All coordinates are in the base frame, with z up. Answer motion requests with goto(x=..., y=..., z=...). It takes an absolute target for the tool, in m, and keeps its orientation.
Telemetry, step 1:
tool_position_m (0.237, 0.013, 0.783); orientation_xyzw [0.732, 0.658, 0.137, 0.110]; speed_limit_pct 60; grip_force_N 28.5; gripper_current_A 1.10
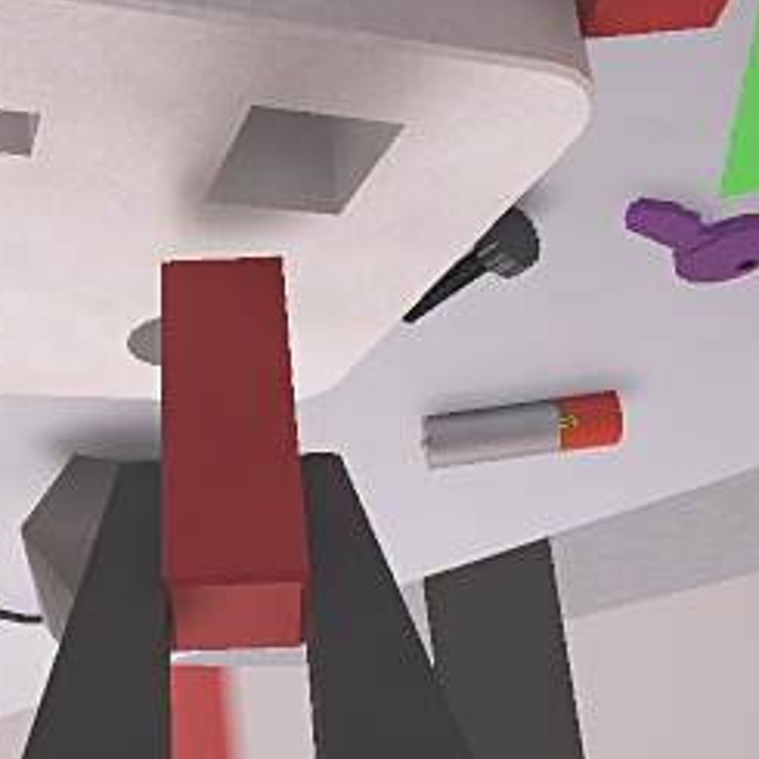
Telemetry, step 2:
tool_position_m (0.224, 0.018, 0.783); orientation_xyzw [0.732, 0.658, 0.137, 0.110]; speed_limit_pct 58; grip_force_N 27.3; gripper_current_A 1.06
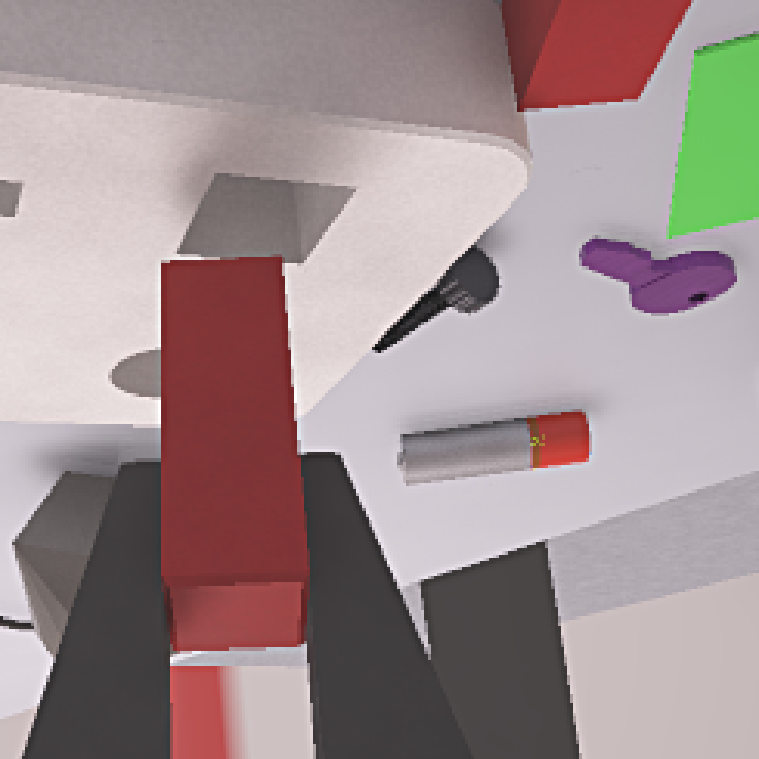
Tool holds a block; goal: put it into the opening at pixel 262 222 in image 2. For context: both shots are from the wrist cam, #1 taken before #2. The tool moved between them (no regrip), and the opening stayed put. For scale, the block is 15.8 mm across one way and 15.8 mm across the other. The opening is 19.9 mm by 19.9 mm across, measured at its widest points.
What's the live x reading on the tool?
0.224
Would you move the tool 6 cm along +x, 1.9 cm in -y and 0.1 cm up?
goto(x=0.284, y=-0.001, z=0.784)
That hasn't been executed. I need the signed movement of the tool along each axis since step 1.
(-0.013, 0.005, 0.000)
